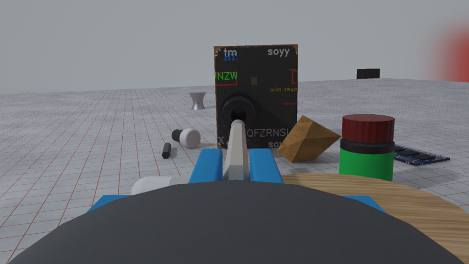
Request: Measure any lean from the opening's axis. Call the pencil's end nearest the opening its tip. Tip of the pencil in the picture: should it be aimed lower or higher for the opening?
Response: higher
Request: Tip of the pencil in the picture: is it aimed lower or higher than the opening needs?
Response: lower
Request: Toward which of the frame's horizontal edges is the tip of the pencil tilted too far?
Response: Toward the bottom edge
